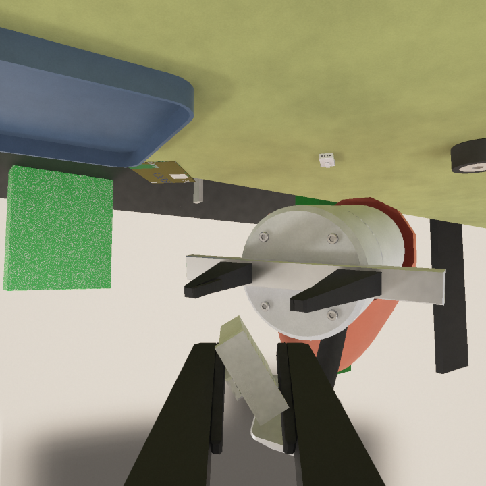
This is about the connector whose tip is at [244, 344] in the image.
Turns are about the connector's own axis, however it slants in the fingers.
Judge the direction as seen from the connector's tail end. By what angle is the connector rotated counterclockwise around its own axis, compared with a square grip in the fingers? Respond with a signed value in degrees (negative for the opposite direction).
31

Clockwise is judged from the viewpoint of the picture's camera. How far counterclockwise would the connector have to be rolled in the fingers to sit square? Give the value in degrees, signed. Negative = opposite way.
-31
